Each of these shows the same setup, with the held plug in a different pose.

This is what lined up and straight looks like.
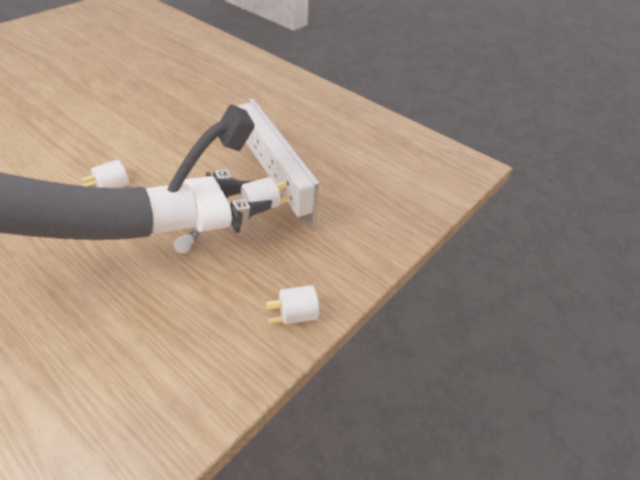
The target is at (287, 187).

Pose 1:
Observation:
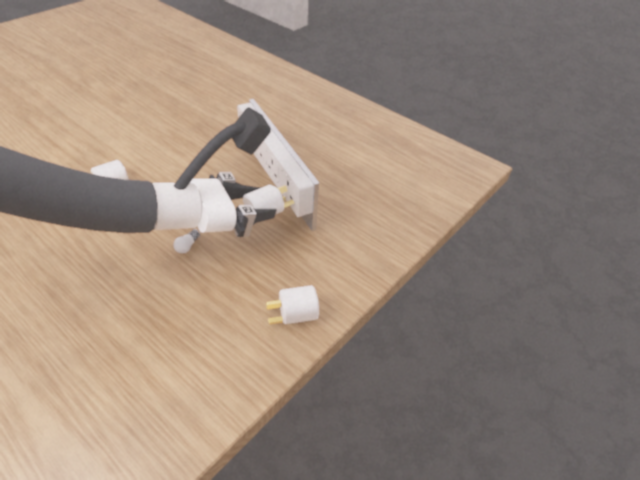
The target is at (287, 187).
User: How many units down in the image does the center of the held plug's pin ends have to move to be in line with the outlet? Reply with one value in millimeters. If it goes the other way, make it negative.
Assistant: -6.8

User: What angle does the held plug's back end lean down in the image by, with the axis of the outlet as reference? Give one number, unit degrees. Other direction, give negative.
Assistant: 6.2

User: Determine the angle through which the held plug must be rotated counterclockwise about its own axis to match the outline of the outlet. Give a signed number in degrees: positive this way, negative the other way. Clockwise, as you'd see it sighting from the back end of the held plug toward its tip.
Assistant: -22.6
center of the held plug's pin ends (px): (287, 193)

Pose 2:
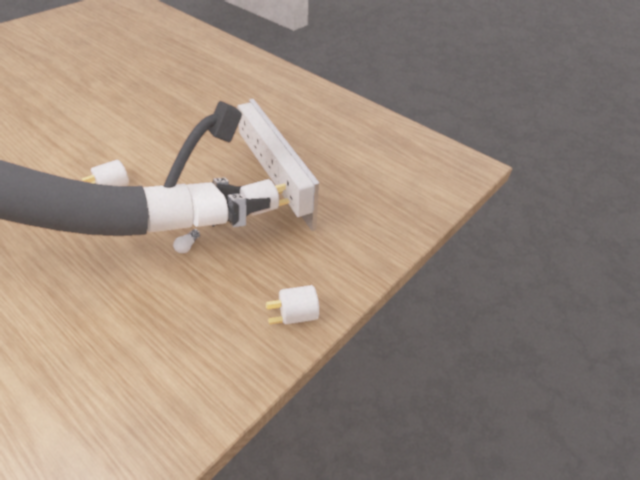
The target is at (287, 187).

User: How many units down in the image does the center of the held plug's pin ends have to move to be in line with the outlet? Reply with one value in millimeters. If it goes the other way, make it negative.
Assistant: -2.3

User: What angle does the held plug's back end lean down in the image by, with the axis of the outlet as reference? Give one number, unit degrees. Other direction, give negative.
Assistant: 0.0

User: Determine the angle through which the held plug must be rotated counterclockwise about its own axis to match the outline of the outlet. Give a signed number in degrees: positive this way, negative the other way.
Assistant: 2.1
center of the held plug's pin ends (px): (285, 190)

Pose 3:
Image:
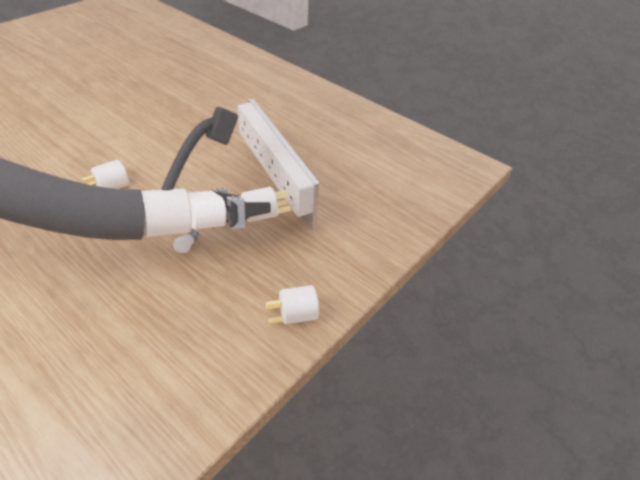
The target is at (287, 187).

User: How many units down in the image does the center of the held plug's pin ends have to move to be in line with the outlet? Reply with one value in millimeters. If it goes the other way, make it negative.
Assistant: -13.9

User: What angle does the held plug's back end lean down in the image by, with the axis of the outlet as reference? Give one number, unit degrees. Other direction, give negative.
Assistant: -4.3

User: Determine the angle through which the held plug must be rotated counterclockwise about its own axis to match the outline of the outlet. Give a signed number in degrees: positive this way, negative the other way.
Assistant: -18.1
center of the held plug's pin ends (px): (287, 198)

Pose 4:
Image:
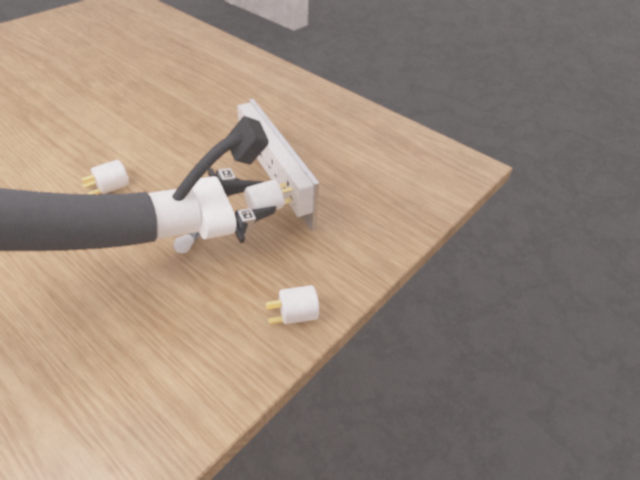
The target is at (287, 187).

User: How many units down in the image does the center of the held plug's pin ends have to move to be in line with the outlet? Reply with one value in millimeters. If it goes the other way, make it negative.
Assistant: -4.1

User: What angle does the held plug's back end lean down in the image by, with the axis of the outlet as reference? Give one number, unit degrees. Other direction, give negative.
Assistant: 0.5

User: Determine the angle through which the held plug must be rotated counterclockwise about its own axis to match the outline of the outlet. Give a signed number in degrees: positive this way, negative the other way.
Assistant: 36.7
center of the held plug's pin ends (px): (290, 190)

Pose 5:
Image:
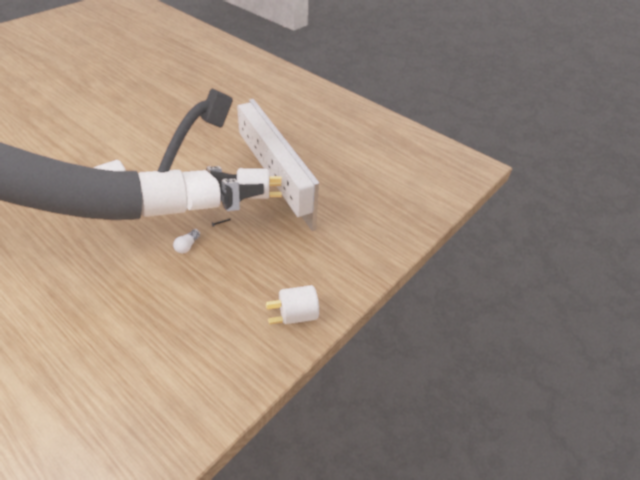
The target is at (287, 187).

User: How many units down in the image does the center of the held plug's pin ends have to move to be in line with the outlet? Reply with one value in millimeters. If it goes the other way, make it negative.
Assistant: 7.6

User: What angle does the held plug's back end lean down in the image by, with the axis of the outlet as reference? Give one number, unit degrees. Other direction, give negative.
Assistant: -16.0

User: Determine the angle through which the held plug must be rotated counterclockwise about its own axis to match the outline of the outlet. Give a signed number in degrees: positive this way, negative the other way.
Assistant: 3.1
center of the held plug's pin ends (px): (281, 183)

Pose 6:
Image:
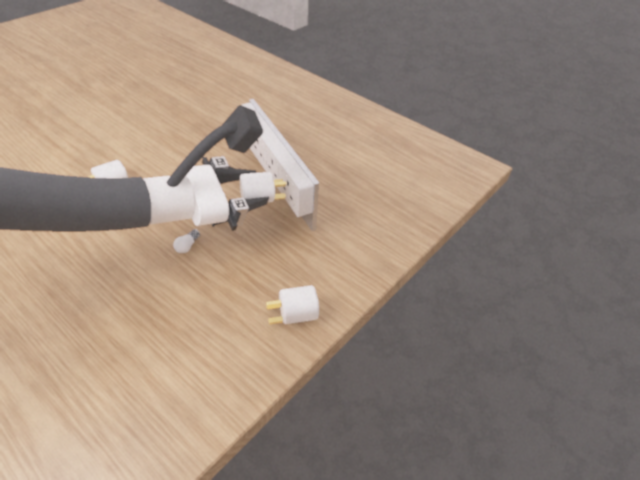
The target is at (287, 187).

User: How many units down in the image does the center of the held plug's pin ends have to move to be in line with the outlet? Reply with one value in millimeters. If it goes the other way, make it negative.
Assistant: 3.6

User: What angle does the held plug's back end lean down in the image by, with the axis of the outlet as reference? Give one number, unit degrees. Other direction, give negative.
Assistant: -10.8

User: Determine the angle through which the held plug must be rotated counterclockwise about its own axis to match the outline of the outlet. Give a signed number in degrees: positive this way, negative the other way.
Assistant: 28.5
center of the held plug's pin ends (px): (285, 185)

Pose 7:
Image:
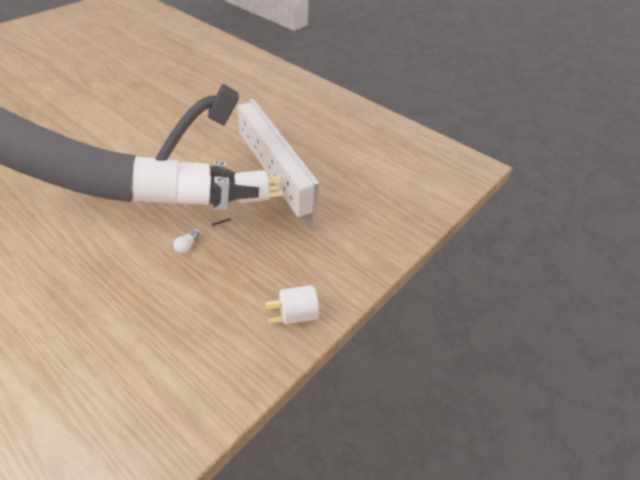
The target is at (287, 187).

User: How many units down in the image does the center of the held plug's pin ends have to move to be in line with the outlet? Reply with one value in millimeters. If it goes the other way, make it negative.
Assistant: 8.1

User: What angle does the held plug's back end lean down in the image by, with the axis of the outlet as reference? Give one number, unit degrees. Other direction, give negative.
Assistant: -9.9

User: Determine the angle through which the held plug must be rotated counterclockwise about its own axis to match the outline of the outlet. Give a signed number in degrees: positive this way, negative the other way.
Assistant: -18.8
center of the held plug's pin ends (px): (280, 183)
